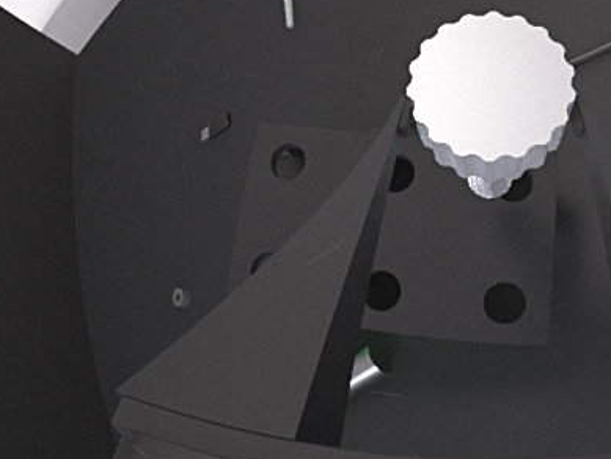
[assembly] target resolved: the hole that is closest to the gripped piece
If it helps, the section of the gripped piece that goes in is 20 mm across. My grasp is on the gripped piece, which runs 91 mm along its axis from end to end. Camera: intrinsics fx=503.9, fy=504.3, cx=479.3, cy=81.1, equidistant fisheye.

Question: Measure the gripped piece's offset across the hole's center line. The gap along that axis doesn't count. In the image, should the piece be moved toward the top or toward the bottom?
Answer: Top

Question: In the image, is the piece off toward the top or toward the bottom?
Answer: Bottom

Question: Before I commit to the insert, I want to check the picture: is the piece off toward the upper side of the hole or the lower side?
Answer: It's off toward the lower side in the picture.

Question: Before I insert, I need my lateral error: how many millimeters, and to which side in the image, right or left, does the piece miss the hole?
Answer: 11.3 mm, left

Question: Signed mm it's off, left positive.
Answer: 11.3 mm

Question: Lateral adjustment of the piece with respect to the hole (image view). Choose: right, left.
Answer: Right

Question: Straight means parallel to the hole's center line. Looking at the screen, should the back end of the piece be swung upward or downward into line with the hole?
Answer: downward

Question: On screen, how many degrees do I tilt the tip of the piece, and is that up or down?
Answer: 2.8°, up
